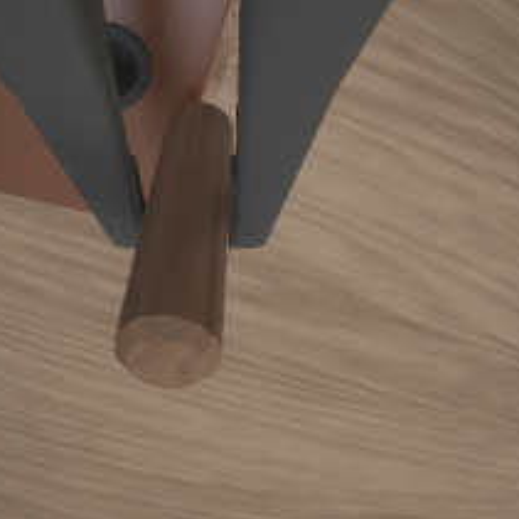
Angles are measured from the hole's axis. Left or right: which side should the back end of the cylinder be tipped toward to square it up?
Right
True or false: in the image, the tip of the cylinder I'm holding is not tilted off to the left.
True
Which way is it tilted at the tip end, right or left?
right
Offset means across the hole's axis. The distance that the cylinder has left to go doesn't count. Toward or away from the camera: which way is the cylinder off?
Away from the camera
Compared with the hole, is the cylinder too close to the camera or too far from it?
Too far
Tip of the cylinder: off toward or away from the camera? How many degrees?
Toward, 3°
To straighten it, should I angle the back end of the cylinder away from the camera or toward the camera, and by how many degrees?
Toward the camera, 3 degrees
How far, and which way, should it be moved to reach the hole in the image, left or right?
22.7 mm left
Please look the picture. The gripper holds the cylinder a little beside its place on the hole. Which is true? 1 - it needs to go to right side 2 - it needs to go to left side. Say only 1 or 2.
2
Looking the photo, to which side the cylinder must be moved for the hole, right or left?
Left
